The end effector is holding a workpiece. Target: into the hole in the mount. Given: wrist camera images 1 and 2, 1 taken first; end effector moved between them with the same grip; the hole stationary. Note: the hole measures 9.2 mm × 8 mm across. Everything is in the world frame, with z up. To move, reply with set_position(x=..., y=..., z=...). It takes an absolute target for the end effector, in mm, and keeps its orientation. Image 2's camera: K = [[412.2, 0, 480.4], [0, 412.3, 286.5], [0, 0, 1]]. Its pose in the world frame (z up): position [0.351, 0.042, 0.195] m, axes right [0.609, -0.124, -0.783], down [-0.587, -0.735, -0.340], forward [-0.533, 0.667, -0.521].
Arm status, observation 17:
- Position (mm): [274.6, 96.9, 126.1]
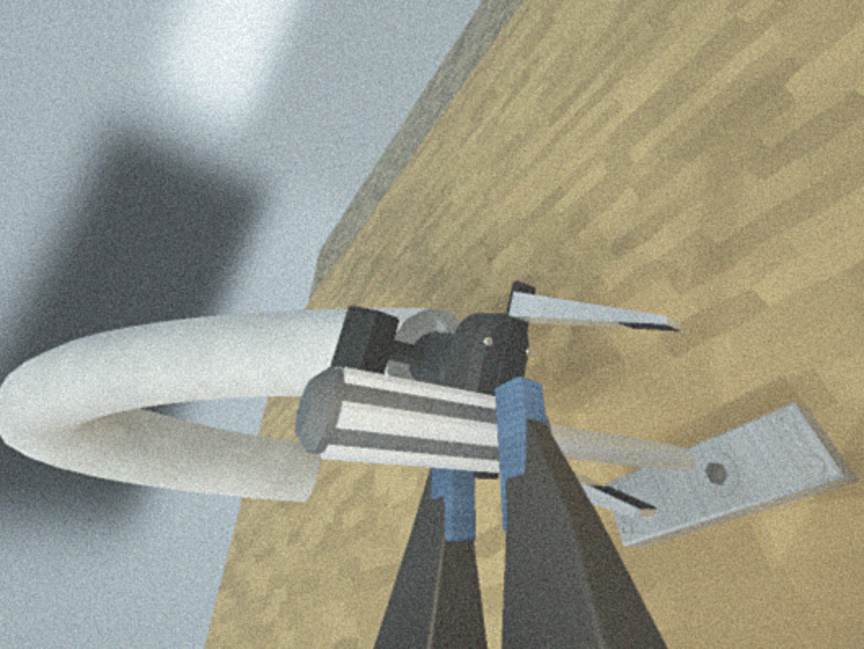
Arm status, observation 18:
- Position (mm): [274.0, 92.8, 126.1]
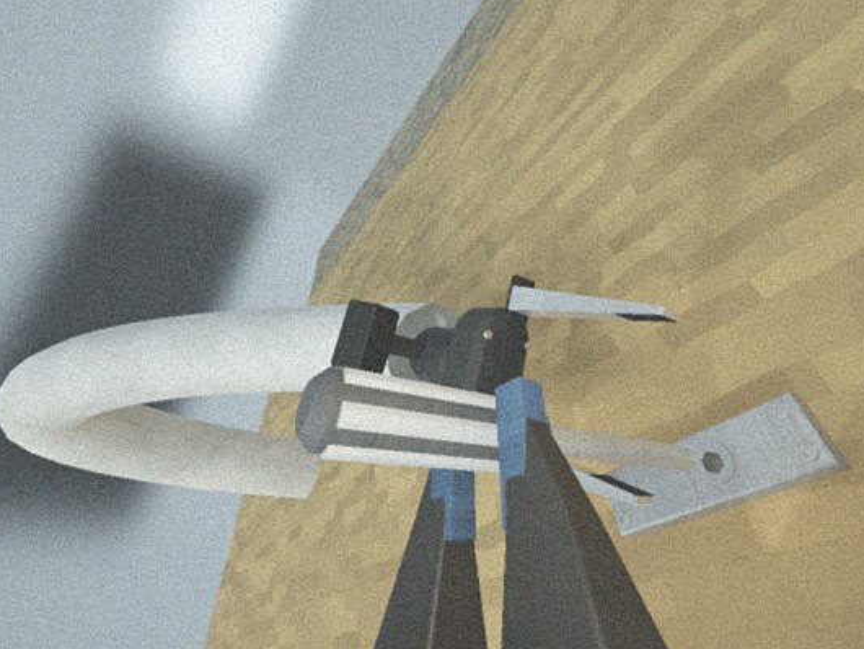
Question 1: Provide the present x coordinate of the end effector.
274.0
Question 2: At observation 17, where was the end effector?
[274.6, 96.9, 126.1]
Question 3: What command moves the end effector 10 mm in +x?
set_position(x=284.0, y=92.8, z=126.1)
